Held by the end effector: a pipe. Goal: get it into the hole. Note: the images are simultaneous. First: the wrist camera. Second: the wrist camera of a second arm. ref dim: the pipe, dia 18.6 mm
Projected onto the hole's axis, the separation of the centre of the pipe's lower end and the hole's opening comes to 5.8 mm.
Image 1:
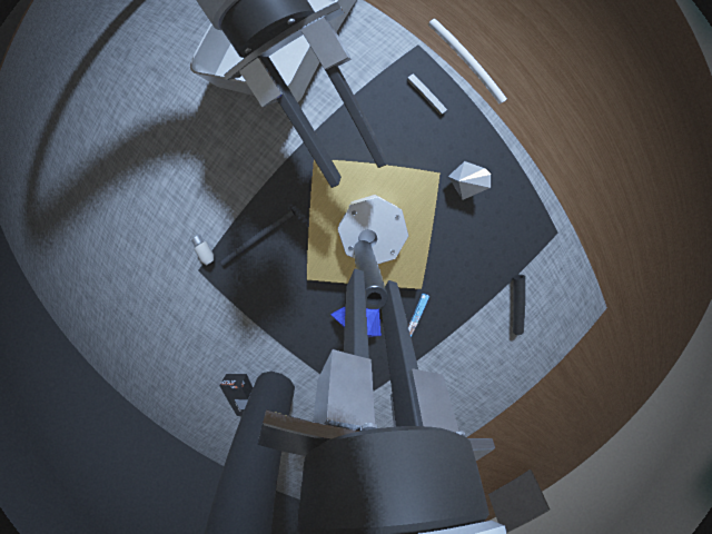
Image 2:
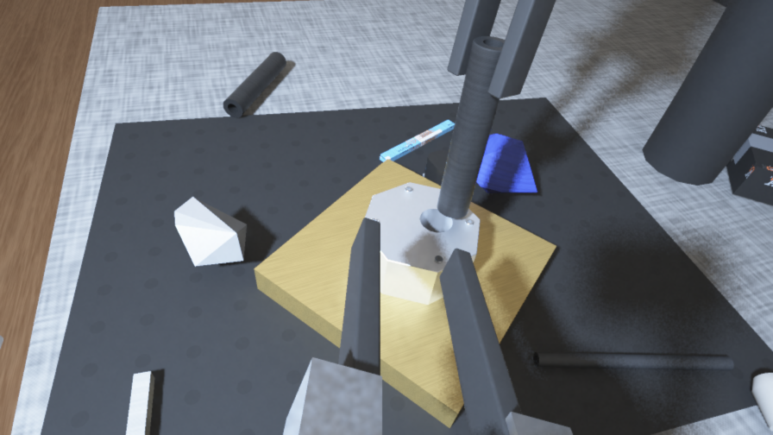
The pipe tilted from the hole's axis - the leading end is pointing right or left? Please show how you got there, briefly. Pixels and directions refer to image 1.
Leading end at (362, 249)
50 mm back along its center line: (367, 269)
If it were straight, that would be at (365, 265)
The difference has a component of 2.7 px right
At about 1.23 px/mm, that's 2.7 / 1.23 = 2.2 mm
Its rear end leans asin(2.2 / 50) = 3° that way, so its leading end points left
So: Left
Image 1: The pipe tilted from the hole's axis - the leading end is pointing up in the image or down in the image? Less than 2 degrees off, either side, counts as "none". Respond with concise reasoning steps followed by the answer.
Leading end at (362, 249)
50 mm back along its center line: (367, 269)
If it were straight, that would be at (365, 265)
The difference has a component of 4.5 px down in the image
At about 1.16 px/mm, that's 4.5 / 1.16 = 3.9 mm
Its rear end leans asin(3.9 / 50) = 4° that way, so its leading end points up in the image
So: Up
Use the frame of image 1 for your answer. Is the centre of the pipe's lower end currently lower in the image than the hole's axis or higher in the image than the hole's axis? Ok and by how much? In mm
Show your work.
Leading end at (362, 249), hole at (367, 238)
Gap along the axis ≈ 5.8 mm
Pushed straight in, it lands at (362, 247)
Its miss has a component of 8.8 px down in the image
Scale that way ≈ 0.97 px/mm
Offset = 8.8 / 0.97 = 9.1 mm
So: Lower, 9.1 mm
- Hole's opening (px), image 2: (436, 220)
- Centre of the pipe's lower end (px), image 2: (452, 208)
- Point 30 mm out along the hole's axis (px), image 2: (445, 182)
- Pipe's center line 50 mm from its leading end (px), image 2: (471, 133)
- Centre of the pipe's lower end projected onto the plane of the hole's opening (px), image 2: (450, 214)
